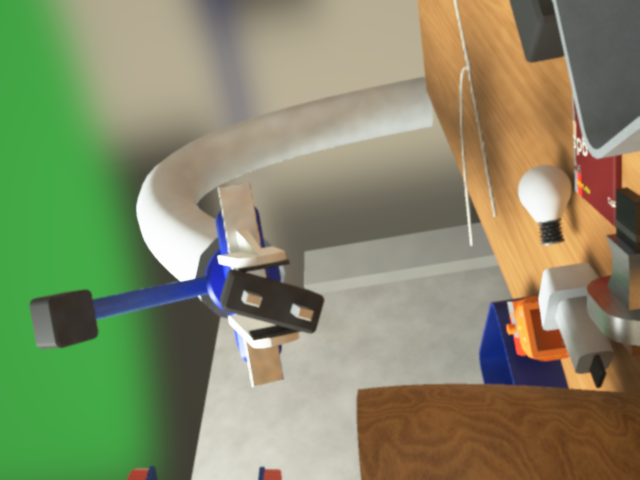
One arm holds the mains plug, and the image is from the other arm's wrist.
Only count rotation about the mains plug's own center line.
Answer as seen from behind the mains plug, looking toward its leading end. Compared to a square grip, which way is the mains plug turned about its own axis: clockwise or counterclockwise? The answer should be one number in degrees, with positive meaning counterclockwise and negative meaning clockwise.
26

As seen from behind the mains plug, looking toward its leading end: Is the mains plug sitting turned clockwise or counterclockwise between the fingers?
counterclockwise

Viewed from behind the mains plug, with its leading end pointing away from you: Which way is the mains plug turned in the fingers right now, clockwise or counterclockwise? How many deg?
26° counterclockwise

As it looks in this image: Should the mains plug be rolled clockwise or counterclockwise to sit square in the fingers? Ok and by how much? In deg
26° counterclockwise
